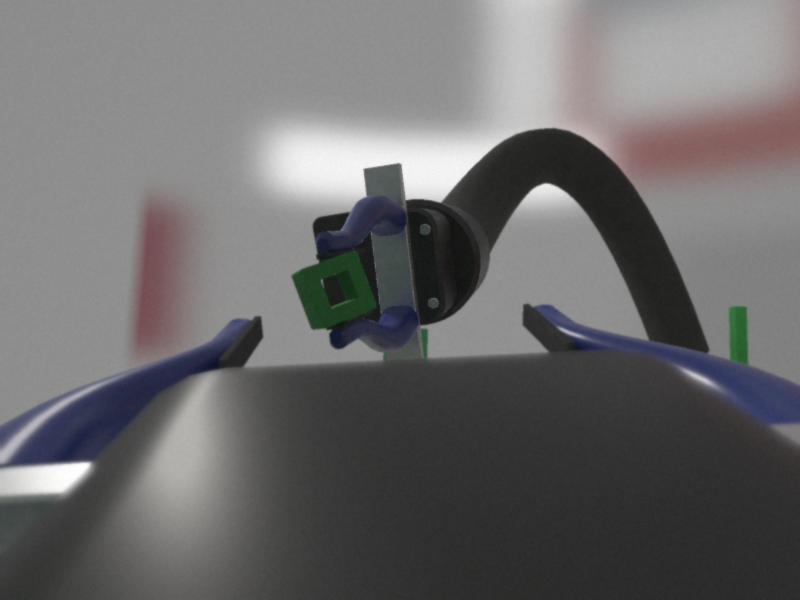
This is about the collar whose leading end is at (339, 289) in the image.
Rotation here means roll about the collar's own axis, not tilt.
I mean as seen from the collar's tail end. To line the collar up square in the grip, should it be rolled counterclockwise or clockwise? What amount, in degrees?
11° counterclockwise
